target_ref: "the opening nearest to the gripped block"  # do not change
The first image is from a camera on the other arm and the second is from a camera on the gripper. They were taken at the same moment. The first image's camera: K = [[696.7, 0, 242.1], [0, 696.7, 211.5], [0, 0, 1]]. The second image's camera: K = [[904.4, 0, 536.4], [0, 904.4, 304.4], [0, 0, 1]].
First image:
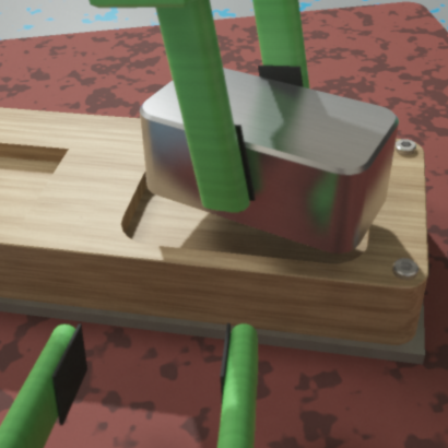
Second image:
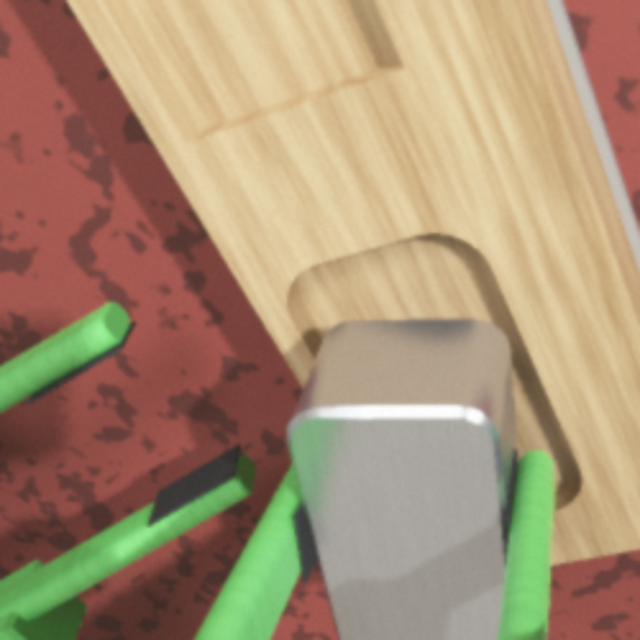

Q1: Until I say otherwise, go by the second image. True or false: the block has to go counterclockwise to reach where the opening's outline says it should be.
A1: True.

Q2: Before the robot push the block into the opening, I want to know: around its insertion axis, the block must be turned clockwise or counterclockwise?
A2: Counterclockwise

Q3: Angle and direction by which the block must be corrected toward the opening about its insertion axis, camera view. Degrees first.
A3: 17° counterclockwise

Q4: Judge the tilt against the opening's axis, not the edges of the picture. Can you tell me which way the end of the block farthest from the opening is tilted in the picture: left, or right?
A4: Right

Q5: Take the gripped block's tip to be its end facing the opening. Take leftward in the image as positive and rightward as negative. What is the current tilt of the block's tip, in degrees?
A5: 2°

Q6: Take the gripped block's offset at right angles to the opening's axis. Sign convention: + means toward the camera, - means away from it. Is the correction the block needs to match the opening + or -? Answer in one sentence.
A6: The correction is +.

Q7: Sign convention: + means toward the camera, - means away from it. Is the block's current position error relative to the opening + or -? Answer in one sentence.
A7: The error is -.

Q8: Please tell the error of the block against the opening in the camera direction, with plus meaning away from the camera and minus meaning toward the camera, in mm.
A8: +5.7 mm
